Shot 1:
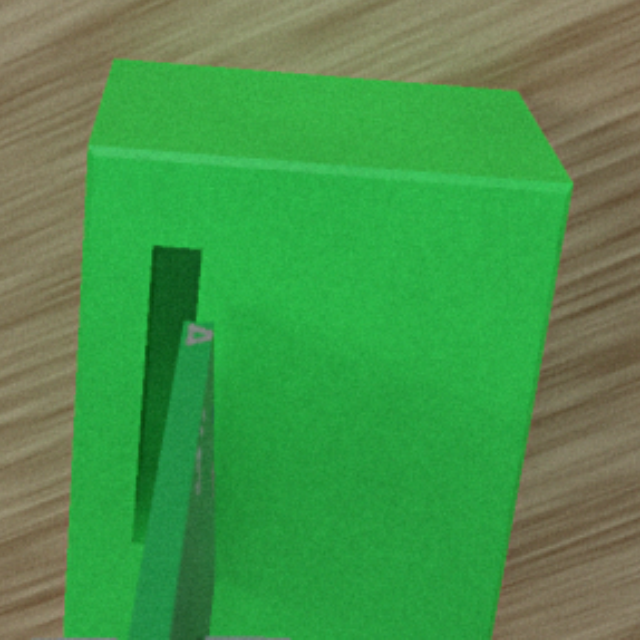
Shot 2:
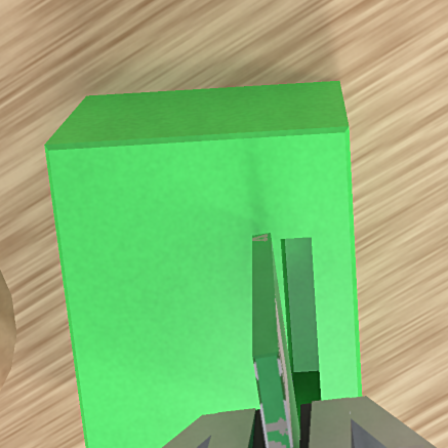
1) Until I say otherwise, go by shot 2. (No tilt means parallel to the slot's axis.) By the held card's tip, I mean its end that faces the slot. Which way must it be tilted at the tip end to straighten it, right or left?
right
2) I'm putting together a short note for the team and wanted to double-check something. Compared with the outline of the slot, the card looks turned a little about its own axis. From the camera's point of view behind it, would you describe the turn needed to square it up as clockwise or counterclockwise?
Clockwise
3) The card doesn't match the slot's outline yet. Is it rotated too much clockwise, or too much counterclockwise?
It's rotated too much counterclockwise.
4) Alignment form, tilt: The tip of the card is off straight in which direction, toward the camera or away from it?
The tip is off straight by 7° away from the camera.
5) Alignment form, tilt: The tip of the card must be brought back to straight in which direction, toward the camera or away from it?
The tip must be brought back 7° toward the camera.
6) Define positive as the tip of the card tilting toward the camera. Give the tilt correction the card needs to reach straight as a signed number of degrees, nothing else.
7
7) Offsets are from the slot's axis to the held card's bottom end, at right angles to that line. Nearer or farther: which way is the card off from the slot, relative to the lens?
Nearer
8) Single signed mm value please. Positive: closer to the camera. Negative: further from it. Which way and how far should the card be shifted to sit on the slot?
-2
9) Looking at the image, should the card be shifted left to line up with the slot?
No
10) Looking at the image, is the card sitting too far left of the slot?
Yes
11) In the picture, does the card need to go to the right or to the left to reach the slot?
It needs to go to the right.
